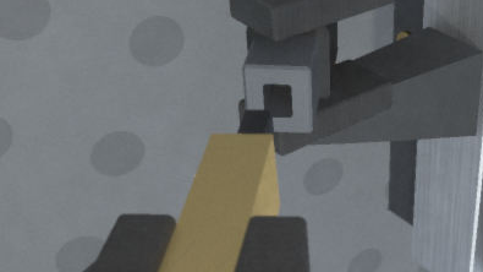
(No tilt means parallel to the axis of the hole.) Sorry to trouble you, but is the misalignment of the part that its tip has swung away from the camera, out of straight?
No
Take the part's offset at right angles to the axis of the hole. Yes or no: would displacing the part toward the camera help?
No
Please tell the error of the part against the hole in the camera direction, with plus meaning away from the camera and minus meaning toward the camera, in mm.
-4.7 mm
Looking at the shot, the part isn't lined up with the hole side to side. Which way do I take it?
Right
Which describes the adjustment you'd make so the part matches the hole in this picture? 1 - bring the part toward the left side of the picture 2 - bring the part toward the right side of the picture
2
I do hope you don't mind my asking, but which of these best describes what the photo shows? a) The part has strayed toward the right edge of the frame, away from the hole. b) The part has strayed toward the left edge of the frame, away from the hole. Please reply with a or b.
b
